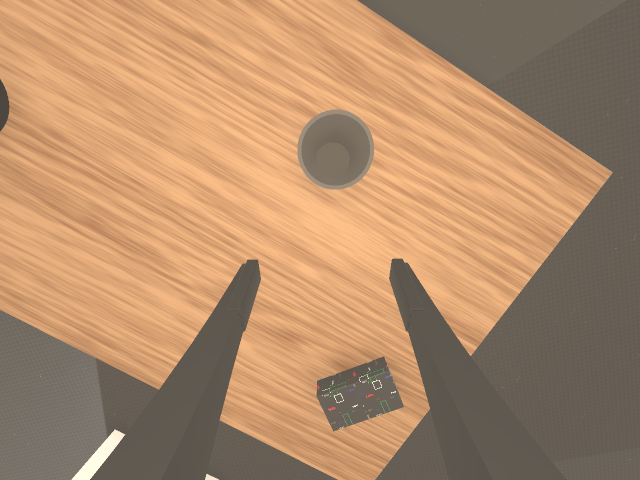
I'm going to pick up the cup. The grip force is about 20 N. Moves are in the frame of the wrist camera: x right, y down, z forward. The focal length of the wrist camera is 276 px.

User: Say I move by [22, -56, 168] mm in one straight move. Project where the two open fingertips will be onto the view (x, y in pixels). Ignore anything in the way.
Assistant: [314, 200] and [371, 200]

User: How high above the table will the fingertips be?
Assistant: 33 mm

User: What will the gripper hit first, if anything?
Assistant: Nothing

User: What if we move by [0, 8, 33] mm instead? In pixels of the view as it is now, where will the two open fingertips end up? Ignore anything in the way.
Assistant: [272, 277] and [375, 276]

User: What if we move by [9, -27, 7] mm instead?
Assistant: [280, 212] and [404, 211]

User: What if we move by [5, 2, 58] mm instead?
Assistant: [286, 263] and [376, 263]

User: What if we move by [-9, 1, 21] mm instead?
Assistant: [251, 266] and [363, 265]
